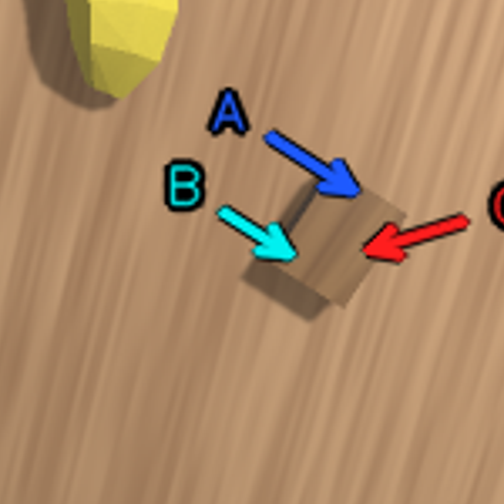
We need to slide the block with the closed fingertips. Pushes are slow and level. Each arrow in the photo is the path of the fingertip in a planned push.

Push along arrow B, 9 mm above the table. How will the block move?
It slides, and turns counterclockwise by about 15° (seen from above).
